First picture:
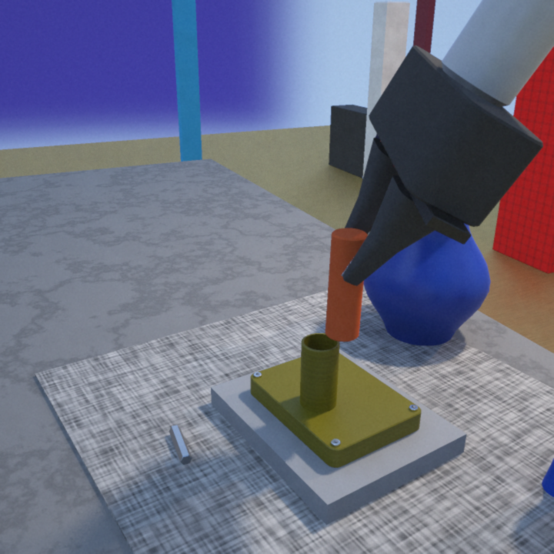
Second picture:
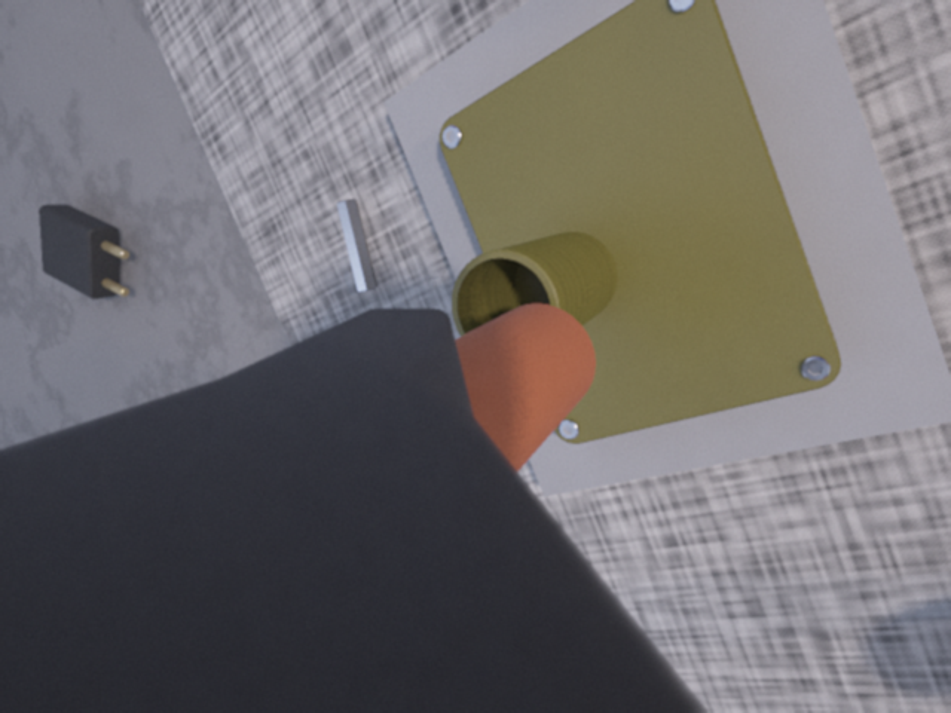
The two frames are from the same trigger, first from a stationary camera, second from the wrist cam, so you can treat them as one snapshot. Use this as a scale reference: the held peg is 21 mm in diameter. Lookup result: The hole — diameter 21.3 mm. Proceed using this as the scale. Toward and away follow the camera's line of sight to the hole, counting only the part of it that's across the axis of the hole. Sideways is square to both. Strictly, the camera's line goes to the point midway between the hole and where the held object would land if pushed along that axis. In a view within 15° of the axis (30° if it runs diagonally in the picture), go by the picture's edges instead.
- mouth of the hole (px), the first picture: (320, 341)
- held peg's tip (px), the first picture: (341, 334)
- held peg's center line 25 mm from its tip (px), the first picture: (344, 297)
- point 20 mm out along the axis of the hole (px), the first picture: (321, 313)
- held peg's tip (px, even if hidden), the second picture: (541, 357)
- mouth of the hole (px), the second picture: (502, 310)
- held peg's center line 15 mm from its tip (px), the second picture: (511, 381)
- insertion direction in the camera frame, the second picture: [0.46, -0.26, 0.85]
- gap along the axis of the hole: 8.0 mm
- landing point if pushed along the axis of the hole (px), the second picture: (556, 347)
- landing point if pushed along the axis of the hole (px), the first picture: (341, 345)
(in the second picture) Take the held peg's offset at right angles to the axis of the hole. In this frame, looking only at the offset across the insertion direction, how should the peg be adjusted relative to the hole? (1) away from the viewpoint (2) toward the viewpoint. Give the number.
1
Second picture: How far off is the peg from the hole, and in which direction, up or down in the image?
12.0 mm down
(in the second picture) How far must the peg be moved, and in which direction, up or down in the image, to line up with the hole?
12.0 mm up
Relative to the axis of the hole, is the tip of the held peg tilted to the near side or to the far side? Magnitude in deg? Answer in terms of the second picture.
1° to the far side
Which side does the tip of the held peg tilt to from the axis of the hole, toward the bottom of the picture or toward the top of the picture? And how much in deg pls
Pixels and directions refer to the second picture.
1° up
